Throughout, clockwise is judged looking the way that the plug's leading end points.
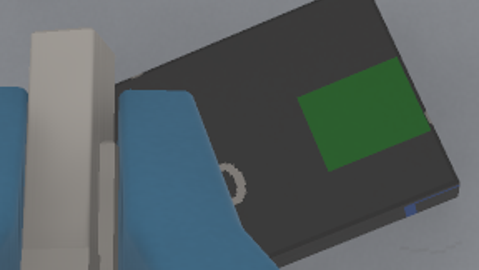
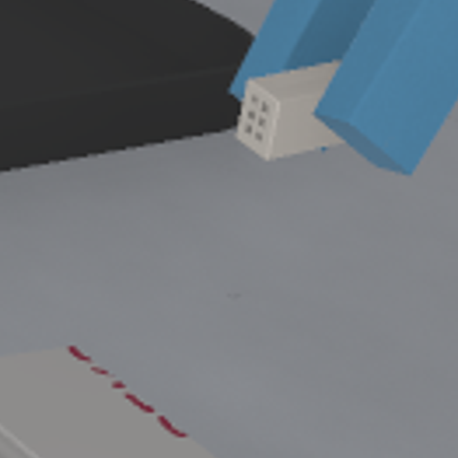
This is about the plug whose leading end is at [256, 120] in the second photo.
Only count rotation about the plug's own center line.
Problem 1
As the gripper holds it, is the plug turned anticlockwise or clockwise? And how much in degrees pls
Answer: anticlockwise, 17 degrees
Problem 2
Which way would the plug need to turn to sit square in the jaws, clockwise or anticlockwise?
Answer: clockwise
